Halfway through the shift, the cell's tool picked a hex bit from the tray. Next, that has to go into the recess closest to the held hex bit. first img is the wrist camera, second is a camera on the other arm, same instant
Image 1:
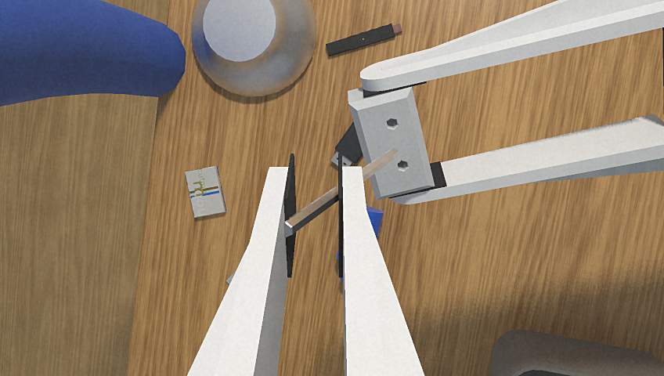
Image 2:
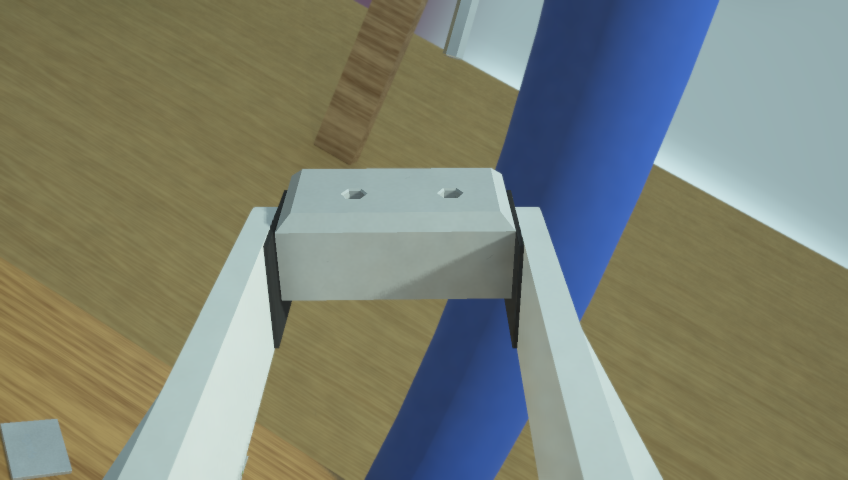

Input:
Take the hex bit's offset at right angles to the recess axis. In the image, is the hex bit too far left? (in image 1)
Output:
Yes
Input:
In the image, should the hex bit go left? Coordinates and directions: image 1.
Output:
No
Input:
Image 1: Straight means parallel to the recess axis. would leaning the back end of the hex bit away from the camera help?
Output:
yes
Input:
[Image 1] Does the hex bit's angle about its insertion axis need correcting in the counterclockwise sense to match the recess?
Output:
Yes.
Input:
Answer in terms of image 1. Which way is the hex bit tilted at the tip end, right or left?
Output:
Right
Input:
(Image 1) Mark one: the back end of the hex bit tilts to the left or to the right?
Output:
left
